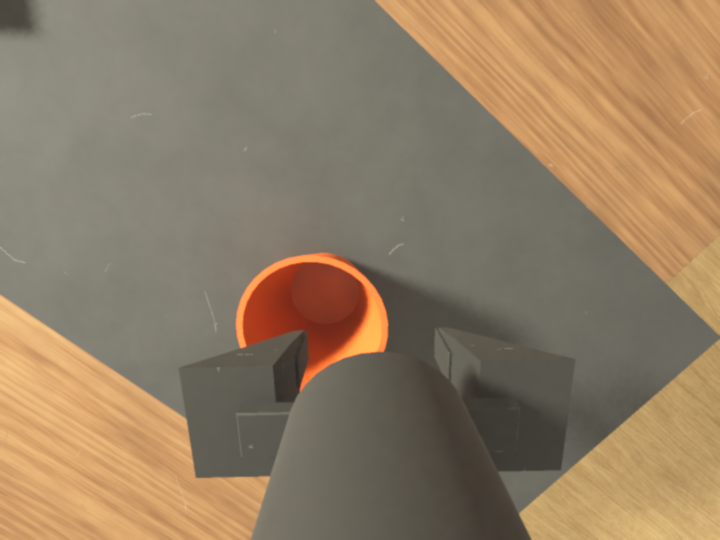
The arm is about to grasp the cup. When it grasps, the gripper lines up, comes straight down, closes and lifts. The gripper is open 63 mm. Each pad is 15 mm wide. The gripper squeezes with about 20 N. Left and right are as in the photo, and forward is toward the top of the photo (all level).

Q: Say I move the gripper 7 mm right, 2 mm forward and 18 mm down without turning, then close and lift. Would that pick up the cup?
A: No

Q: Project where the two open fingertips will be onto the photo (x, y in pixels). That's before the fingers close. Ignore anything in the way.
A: (326, 326) and (440, 324)

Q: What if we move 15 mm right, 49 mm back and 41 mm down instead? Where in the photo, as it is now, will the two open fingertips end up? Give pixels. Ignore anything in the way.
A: (343, 387) and (440, 384)

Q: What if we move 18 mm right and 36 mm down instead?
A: (346, 318) and (450, 316)

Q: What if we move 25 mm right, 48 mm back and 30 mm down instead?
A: (358, 395) and (460, 393)

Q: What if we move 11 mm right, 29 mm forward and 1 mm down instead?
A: (328, 287) and (458, 284)

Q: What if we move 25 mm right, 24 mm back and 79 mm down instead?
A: (357, 328) and (443, 326)

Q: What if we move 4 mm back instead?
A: (308, 352) and (434, 349)

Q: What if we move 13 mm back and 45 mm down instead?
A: (319, 332) and (418, 330)
